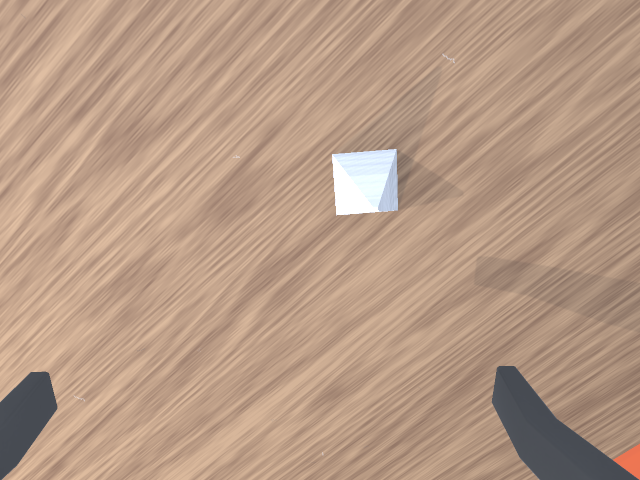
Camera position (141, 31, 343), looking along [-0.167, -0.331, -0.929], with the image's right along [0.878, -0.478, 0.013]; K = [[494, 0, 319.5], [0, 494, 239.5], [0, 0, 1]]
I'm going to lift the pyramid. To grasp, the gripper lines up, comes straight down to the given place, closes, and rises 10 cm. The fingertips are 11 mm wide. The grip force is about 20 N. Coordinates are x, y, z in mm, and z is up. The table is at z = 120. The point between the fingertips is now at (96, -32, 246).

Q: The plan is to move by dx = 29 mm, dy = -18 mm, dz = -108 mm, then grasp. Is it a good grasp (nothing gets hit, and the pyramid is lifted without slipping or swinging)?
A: No.

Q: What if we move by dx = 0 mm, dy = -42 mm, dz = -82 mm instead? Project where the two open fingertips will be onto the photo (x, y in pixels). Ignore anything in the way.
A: (214, 335) and (464, 332)

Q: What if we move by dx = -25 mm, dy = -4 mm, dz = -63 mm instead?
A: (89, 313) and (376, 310)

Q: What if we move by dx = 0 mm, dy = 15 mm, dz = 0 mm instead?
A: (11, 345) and (471, 339)
